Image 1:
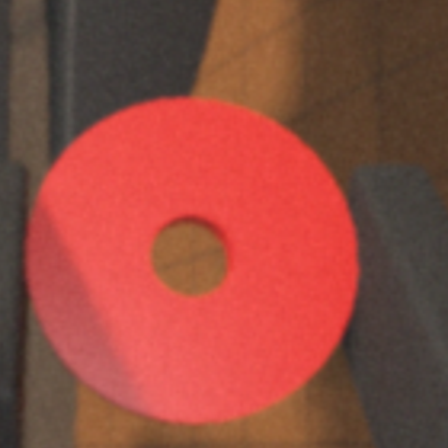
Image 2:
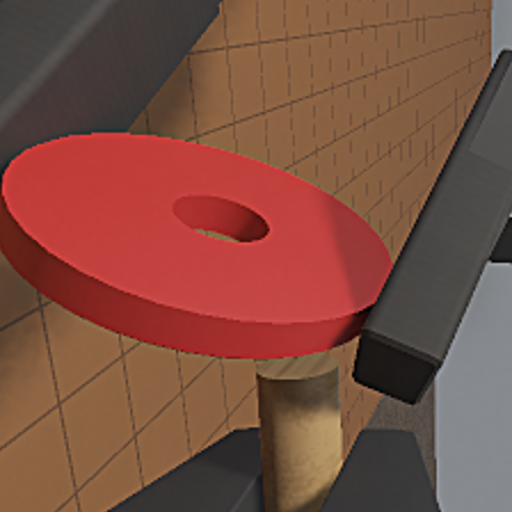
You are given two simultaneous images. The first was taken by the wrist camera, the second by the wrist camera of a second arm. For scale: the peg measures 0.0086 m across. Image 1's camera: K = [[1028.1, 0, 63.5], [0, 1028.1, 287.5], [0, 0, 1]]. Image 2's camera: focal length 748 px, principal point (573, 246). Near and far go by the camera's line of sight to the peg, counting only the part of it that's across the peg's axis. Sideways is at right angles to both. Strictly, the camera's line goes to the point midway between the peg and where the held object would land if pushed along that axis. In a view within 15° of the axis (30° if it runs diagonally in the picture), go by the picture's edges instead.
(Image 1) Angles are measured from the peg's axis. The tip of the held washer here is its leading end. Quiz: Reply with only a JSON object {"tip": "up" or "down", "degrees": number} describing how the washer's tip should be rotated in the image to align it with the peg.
{"tip": "up", "degrees": 12}

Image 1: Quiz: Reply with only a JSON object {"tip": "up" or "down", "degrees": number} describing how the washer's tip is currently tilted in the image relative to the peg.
{"tip": "down", "degrees": 12}

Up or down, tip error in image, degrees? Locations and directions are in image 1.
Down 12°

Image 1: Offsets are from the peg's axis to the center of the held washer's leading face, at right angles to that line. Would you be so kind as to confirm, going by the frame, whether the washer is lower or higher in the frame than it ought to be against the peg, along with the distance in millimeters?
Higher, 1.1 mm

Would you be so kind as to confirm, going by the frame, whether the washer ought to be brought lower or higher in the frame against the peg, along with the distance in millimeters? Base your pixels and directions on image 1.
Lower, 1.1 mm

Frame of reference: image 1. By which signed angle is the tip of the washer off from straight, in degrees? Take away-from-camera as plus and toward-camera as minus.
+23°

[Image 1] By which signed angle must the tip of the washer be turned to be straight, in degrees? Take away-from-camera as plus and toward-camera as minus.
-23°

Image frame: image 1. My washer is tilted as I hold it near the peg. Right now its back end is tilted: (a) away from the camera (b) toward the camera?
b

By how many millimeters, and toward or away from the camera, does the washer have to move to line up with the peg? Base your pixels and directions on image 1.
8.0 mm toward the camera.
